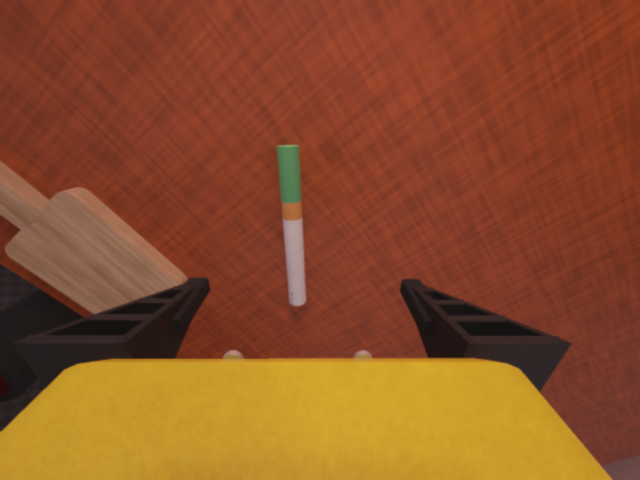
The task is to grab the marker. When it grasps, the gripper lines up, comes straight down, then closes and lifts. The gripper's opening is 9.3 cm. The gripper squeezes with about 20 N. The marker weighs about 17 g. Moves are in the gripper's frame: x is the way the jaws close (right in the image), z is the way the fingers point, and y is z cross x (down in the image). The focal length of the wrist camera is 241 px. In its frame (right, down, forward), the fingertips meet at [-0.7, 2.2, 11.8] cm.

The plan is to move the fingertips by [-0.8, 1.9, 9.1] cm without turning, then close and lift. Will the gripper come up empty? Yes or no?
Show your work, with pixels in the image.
Open fingertips: [246, 239] and [354, 240]
Their height above the table: 0.6 cm
Way in: clear.
The fingers overlap it by 1.0 cm from their tips.
Width at the pads: 1.5 cm
Once gripped, the pads press on it head-on.
Weight: about 17 g
Center of mass: [293, 234], 0.6 cm horizontally from the middle of where it's gripped
The pads can hold that.
Answer: No
